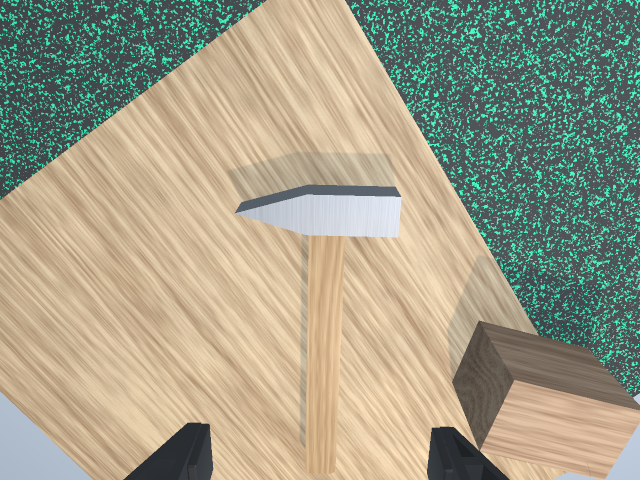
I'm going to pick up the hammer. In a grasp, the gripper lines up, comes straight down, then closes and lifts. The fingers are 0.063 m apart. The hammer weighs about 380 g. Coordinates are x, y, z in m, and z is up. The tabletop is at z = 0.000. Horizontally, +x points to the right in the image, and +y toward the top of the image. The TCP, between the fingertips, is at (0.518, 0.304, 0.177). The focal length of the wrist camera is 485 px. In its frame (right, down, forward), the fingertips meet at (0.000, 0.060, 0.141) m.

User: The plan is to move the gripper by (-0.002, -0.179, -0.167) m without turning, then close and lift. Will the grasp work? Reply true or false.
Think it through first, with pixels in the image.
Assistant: Open fingertips: (276, 470) and (361, 472)
Their height above the table: 0.010 m
Way in: clear.
The fingers overlap it by 0.008 m from their tips.
They meet a corner or a slope.
That's too steep for friction to hold.
Answer: false
